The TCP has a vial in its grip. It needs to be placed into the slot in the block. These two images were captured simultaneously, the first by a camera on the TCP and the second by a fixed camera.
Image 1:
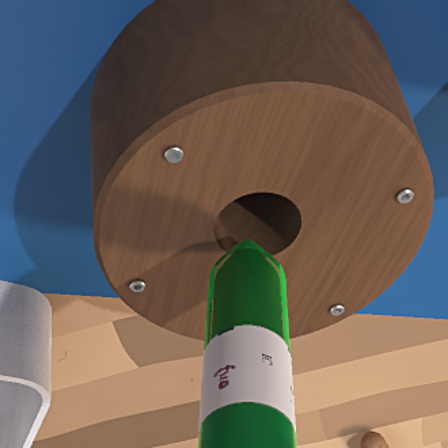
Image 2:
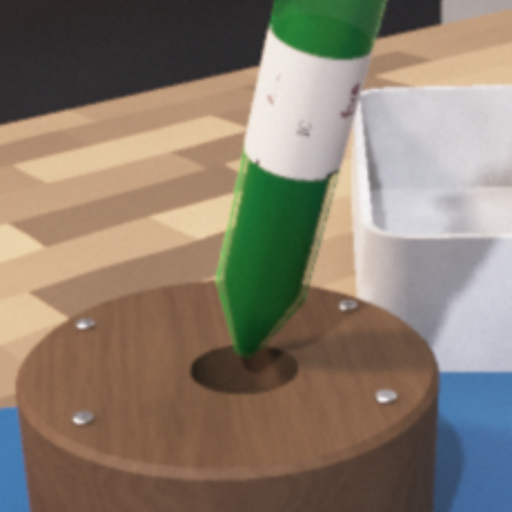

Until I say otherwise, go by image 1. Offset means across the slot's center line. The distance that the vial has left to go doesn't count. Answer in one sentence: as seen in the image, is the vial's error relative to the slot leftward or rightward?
Its error is leftward.
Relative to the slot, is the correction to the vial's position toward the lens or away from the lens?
Toward the lens
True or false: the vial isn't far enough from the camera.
False
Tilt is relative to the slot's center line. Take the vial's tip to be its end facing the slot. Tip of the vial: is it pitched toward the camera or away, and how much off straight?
Away, 15.5°
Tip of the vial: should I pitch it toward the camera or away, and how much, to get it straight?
Toward, 15.5°
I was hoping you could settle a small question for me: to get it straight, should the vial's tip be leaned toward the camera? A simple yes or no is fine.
Yes
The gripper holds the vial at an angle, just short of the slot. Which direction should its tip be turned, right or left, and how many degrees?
Left, 5.0 degrees
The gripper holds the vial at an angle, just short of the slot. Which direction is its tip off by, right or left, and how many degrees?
Right, 5.0 degrees
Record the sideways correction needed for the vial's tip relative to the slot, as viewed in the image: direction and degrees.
Left, 5.0°
